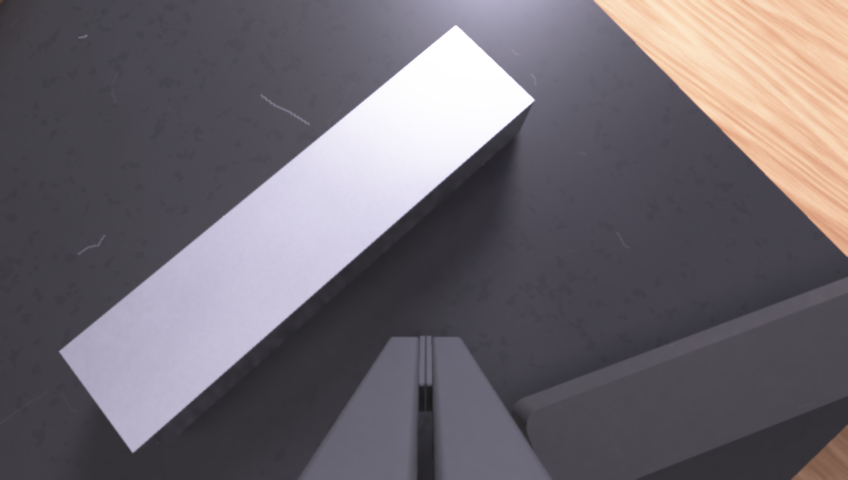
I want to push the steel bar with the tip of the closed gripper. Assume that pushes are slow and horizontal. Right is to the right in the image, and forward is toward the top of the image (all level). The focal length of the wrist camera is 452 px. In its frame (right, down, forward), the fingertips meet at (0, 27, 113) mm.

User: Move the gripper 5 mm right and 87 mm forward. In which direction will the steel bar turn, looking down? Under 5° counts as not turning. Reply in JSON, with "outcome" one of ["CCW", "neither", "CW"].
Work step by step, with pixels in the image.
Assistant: The push goes from (425, 347) to (443, 36).
In the image, it goes mostly up.
The center of mass is at (319, 227). Projected to the push's height, it's at (316, 224).
The push's line passes right of the center of mass.
Pushing up, right of the center of mass, turns it counterclockwise.
Answer: {"outcome": "CCW"}

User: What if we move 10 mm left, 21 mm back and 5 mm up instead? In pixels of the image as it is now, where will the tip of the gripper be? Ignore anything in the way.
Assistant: (381, 440)

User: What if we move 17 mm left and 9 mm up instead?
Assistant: (352, 347)
